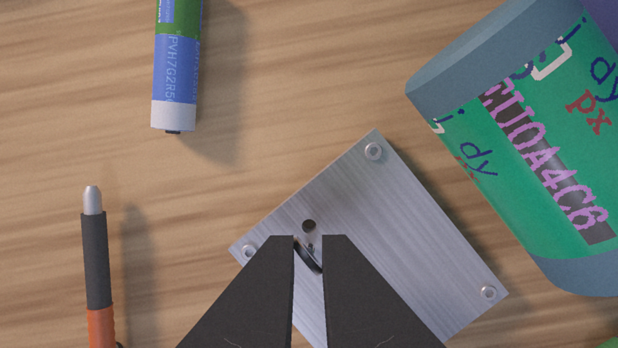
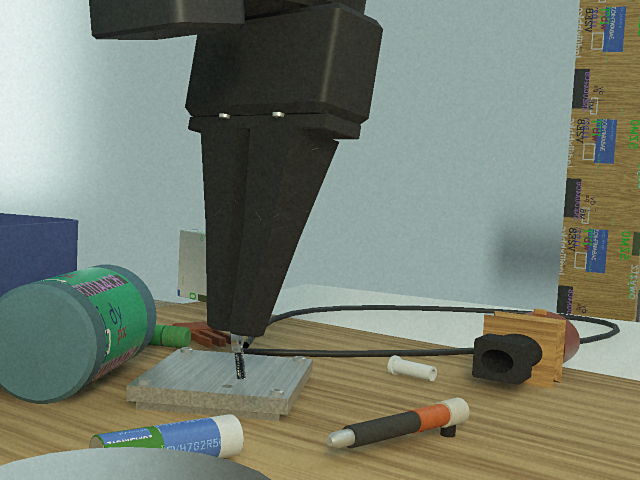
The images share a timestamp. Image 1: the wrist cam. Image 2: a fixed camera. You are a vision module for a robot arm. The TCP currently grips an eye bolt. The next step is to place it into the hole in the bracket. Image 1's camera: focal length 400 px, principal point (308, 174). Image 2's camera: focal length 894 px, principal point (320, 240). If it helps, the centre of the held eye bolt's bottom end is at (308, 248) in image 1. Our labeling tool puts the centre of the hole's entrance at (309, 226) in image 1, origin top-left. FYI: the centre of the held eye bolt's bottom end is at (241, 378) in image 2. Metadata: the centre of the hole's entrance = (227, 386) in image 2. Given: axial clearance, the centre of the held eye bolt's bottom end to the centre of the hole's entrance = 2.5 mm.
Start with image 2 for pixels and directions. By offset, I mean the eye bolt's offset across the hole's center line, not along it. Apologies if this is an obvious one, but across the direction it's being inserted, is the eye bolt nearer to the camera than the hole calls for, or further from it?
further
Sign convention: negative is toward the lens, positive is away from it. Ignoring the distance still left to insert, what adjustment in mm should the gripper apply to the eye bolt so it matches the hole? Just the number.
-4.4
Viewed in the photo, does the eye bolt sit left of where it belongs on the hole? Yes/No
No
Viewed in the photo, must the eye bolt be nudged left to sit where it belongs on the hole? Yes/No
Yes
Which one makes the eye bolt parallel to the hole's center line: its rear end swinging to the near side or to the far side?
far side
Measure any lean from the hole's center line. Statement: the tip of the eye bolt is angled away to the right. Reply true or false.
true
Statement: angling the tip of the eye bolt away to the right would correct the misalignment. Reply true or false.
false
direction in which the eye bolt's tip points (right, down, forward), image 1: [0.03, 0.08, 1.00]
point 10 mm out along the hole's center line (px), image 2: (228, 362)
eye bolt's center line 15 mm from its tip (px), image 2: (237, 343)
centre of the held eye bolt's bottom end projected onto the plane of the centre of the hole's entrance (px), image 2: (241, 384)
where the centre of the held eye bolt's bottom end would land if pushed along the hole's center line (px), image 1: (309, 246)
